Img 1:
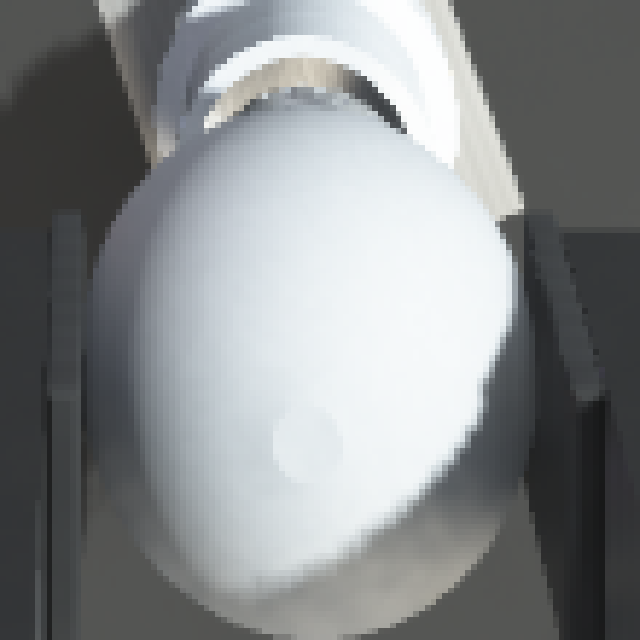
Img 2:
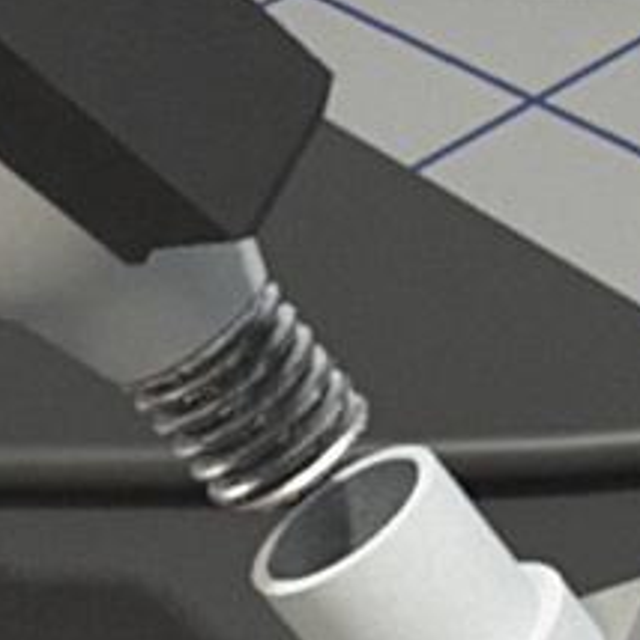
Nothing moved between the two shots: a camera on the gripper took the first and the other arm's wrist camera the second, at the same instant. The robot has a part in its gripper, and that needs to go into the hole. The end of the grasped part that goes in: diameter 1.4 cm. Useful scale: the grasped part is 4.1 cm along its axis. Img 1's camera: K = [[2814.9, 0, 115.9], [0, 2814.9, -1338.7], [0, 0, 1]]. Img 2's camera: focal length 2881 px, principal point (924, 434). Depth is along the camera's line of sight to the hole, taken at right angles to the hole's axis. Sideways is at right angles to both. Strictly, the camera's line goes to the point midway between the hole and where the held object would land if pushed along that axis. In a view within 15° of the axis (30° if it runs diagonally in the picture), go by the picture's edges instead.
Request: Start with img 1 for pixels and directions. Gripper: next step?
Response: It's lined up and straight, so guide it straight in.
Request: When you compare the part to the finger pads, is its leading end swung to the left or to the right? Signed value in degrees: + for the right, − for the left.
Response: +4
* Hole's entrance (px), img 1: (306, 178)
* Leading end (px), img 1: (306, 203)
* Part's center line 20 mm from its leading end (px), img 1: (307, 305)
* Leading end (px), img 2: (298, 459)
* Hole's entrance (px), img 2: (343, 518)
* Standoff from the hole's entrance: 6.1 mm
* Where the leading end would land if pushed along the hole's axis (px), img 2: (344, 517)
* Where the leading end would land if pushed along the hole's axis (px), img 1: (306, 176)
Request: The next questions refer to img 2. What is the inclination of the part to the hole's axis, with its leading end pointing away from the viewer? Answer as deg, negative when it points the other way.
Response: 0
